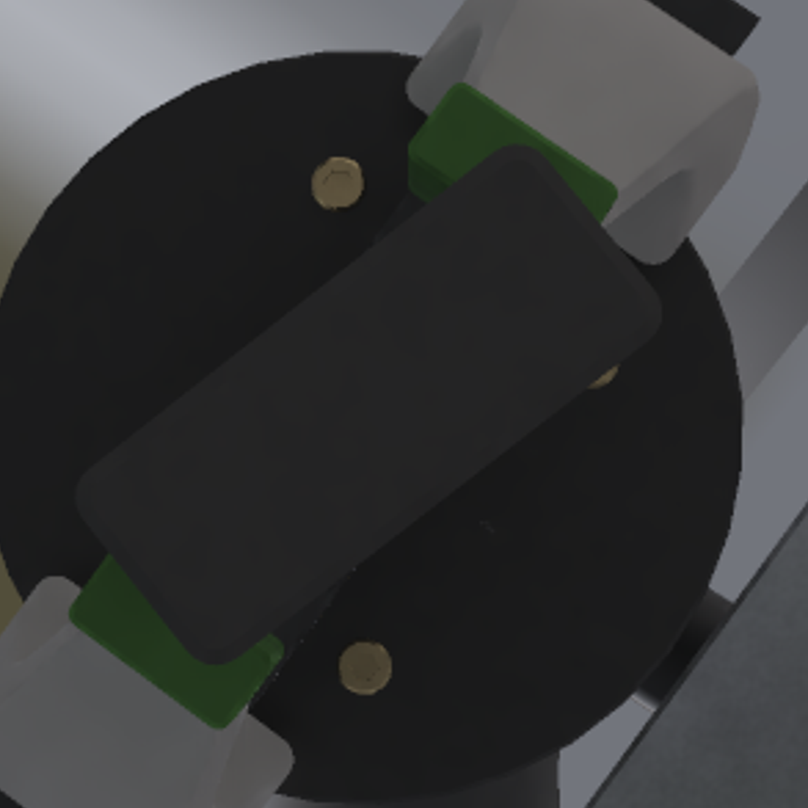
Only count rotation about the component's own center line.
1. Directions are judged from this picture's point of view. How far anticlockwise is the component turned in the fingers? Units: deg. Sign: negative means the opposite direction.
-15.7

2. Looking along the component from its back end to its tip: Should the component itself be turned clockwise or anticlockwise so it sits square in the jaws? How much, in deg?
15.7 deg clockwise

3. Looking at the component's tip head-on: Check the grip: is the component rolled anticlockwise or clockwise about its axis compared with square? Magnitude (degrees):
15.7 deg clockwise
